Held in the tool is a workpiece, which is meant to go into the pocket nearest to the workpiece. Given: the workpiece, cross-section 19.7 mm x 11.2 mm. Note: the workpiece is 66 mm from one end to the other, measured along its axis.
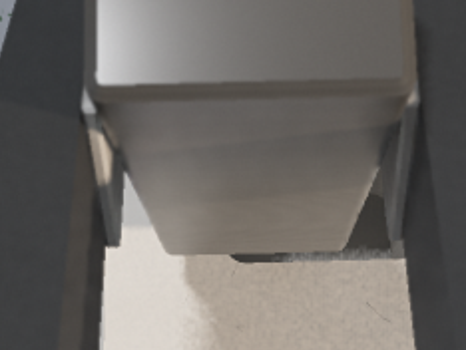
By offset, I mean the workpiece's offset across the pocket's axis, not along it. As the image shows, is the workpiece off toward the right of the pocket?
No
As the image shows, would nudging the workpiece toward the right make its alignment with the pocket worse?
No
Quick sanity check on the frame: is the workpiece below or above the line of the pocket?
Below
